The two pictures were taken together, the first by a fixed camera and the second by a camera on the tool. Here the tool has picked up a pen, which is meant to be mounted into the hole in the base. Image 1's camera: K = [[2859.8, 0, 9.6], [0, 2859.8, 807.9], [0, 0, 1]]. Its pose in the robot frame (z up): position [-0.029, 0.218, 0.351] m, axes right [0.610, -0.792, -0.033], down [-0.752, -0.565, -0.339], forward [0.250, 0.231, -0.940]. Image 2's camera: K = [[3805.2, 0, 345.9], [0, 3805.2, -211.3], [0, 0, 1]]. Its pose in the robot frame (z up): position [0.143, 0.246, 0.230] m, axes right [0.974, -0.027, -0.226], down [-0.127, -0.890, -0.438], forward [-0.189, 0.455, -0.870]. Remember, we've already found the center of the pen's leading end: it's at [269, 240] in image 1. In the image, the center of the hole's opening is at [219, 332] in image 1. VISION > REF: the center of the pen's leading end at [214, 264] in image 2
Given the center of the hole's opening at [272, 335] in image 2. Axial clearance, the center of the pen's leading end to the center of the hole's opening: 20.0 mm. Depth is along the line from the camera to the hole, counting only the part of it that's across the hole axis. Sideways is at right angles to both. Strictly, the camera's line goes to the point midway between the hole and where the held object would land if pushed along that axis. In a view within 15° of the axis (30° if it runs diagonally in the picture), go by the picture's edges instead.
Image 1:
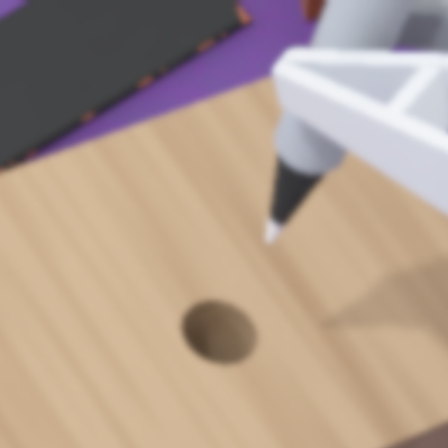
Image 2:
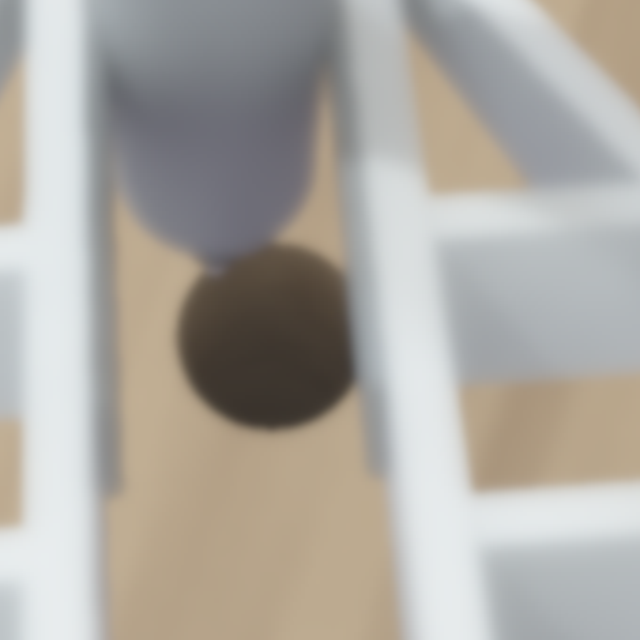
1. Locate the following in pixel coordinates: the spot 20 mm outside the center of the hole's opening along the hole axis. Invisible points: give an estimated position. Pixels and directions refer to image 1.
[267, 218]
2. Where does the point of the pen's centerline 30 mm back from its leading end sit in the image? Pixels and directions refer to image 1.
[355, 38]
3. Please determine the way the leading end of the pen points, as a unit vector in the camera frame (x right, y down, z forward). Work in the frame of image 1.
[-0.19, 0.47, 0.86]
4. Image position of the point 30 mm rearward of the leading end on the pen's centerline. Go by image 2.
[215, 27]
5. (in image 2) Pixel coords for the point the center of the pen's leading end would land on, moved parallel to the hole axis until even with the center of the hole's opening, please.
[224, 377]
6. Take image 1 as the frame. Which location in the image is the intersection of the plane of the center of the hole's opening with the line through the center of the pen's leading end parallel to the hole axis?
[221, 353]
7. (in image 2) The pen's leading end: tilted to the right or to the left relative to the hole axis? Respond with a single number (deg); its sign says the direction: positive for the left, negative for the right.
1
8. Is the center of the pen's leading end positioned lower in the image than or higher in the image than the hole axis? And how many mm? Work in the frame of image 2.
Lower, 1.9 mm
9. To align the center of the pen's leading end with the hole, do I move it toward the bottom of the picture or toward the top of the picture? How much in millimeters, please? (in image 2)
Up, 1.9 mm
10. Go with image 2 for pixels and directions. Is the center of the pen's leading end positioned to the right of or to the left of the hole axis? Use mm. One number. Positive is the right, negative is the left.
-2.2
